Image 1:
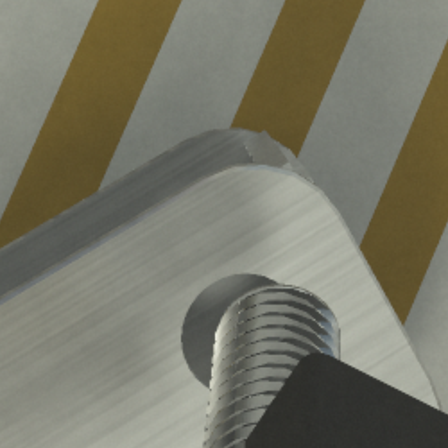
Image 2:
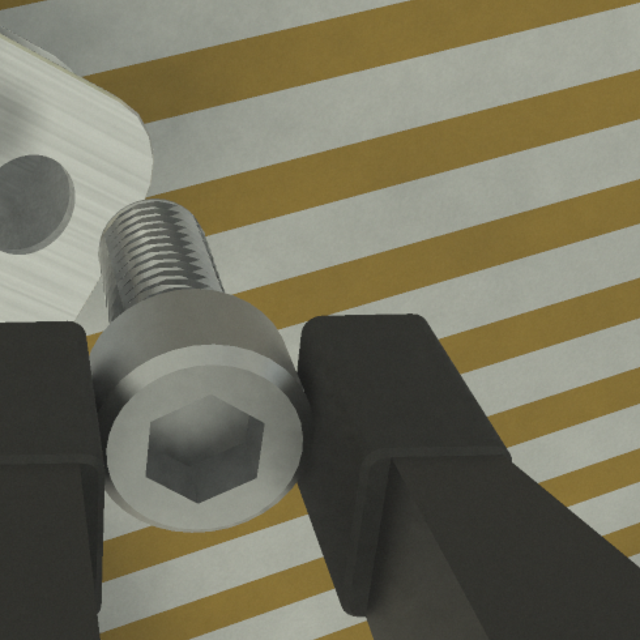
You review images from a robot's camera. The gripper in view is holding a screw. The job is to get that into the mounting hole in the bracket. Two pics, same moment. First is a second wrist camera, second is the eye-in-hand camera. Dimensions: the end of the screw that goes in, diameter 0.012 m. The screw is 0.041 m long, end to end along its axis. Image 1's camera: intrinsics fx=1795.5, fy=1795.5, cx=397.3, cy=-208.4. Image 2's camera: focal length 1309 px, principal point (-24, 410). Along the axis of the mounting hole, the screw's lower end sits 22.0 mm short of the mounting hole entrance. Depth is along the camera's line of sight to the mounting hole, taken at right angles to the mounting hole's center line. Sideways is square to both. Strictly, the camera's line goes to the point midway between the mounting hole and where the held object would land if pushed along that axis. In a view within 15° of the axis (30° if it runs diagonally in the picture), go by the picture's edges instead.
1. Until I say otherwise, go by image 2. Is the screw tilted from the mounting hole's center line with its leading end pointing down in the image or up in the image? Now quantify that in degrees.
up, 14.4°
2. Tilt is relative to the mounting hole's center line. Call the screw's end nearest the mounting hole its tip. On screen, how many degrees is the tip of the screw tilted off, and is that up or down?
14.4°, up
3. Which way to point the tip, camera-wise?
Toward the camera.
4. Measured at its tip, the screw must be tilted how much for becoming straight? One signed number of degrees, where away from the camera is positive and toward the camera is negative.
-14.7°
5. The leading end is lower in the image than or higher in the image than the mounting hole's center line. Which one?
higher
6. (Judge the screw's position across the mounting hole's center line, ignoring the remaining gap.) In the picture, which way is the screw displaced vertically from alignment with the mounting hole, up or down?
Up
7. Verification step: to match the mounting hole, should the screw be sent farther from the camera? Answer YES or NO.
NO
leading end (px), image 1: (278, 335)
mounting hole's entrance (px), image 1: (242, 335)
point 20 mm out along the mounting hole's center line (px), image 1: (268, 396)
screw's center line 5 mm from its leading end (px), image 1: (276, 367)
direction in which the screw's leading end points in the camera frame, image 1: [-0.03, -0.30, 0.95]
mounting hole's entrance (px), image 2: (26, 205)
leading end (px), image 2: (150, 246)
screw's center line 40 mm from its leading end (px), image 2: (201, 440)
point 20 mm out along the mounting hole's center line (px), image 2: (94, 268)
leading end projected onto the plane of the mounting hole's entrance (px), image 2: (70, 179)
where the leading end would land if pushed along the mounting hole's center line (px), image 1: (249, 275)
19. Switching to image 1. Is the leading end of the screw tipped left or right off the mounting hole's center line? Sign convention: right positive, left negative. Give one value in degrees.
16.2
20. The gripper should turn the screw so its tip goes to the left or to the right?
So the tip goes to the left.
